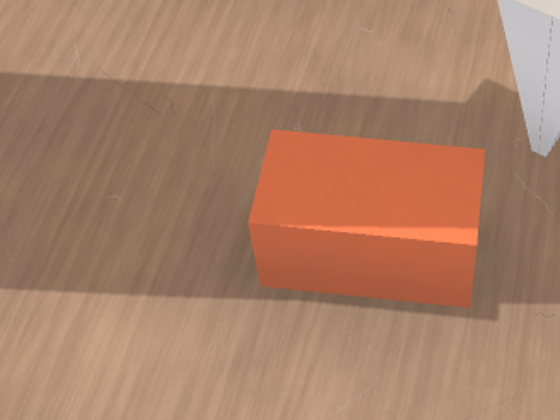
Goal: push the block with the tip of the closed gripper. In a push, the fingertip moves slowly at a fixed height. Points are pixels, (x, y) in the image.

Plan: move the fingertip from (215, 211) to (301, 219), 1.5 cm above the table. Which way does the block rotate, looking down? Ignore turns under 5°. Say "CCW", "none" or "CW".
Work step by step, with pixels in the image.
In the image, it goes mostly right.
The center of mass is at (371, 218). Projected to the push's height, it's at (371, 226).
The push's line passes through the center of mass.
Pushing right, through the center of mass, slides it with almost no turn.
Answer: none
